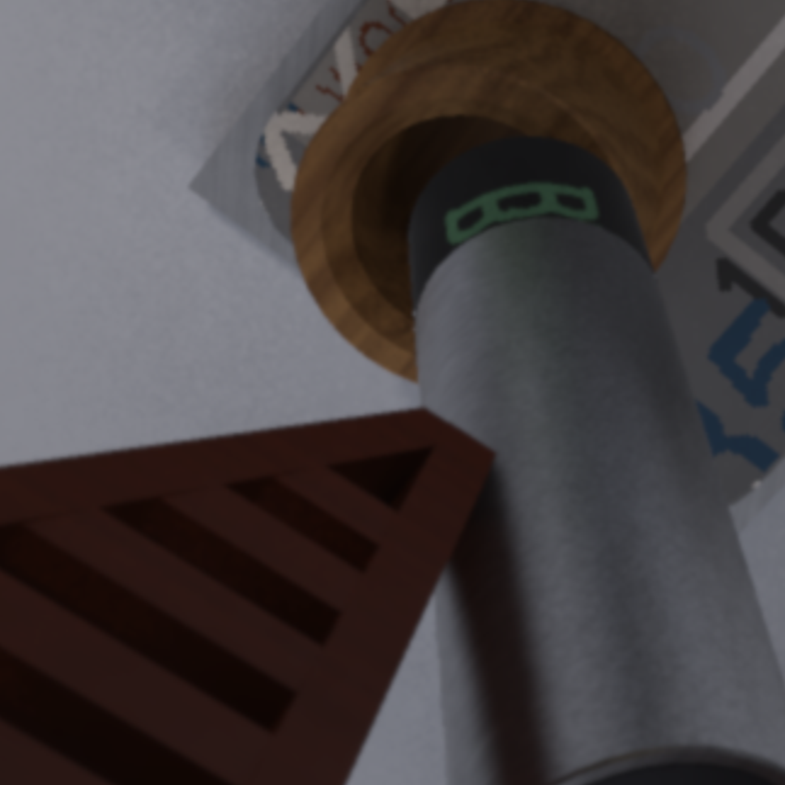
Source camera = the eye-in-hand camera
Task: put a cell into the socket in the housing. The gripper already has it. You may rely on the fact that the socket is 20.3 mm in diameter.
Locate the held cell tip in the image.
(524, 234)

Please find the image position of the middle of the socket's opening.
(463, 236)

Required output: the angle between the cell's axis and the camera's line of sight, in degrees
30°

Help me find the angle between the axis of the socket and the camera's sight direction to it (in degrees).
23°

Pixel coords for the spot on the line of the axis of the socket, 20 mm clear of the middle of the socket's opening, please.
(398, 323)

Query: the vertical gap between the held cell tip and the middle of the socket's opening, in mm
5.1 mm

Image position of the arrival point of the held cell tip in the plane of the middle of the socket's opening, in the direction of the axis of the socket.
(536, 215)

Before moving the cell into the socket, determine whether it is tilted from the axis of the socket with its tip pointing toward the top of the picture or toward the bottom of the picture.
up

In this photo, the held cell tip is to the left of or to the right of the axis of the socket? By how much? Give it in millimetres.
right, 6.4 mm

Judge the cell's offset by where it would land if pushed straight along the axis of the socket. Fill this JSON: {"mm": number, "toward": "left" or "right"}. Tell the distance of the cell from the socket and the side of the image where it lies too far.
{"mm": 6.4, "toward": "right"}

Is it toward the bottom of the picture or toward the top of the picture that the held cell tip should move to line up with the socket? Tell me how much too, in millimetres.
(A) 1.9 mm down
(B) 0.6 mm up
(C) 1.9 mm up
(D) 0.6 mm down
A

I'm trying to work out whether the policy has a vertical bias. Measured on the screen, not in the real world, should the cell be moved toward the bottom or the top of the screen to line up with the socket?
Bottom

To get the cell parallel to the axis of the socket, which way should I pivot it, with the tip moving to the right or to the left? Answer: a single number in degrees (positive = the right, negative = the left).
16

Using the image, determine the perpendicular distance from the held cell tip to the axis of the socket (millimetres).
6.6 mm
